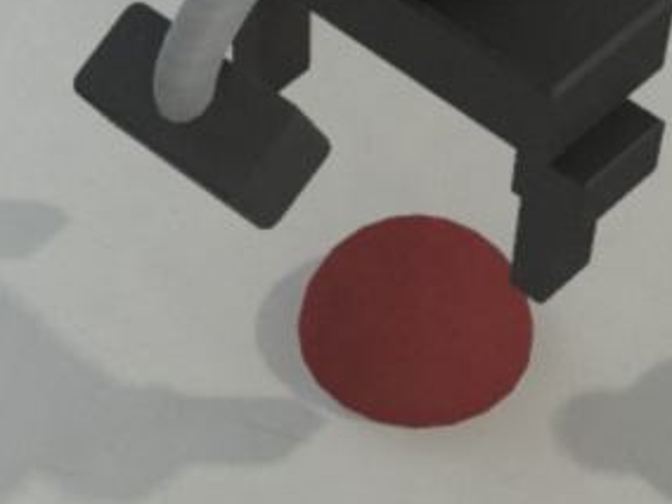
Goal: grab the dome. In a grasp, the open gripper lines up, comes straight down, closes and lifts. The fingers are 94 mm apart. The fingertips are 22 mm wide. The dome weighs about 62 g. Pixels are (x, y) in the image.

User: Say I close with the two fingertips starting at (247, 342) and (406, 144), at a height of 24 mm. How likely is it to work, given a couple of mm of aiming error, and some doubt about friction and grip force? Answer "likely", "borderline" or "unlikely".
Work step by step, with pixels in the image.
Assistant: Way in: clear.
The fingers overlap it by 6 mm from their tips.
They meet a corner or a slope.
That's too steep for friction to hold.
Answer: unlikely
